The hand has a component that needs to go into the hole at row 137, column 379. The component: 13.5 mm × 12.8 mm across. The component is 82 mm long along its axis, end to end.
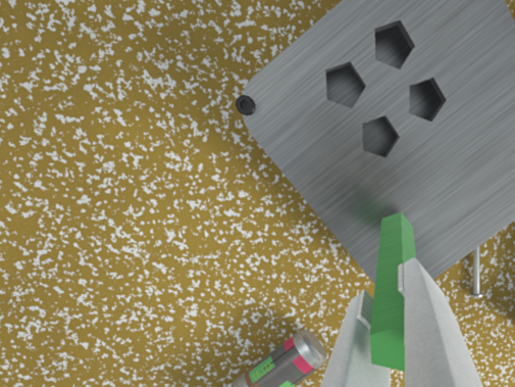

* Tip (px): (395, 227)
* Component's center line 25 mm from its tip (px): (395, 251)
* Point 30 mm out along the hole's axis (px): (388, 136)
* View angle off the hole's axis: 5.9°
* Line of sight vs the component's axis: 19.8°
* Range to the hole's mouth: 16.5 cm
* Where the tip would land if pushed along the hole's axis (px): (393, 223)
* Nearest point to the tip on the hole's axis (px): (381, 136)
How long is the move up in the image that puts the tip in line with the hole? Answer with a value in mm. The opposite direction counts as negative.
35
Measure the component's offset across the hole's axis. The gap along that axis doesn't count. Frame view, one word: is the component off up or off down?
down
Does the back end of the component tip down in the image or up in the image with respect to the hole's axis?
Down
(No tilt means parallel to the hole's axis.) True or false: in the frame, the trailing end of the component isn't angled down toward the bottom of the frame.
False
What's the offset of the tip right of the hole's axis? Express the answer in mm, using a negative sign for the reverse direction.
6
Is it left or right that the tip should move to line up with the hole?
Left
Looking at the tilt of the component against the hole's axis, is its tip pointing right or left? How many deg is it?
8.2° right
